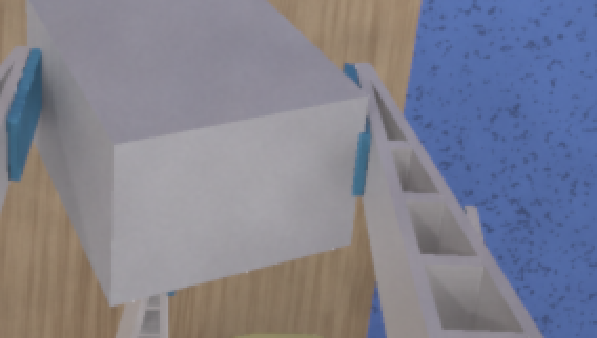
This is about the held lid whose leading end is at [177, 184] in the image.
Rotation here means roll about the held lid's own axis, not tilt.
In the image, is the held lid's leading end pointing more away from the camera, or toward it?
away

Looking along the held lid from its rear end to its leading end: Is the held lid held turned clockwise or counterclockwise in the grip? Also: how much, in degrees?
24 degrees counterclockwise

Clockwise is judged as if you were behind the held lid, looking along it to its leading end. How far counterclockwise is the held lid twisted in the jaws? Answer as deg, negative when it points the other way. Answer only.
+24
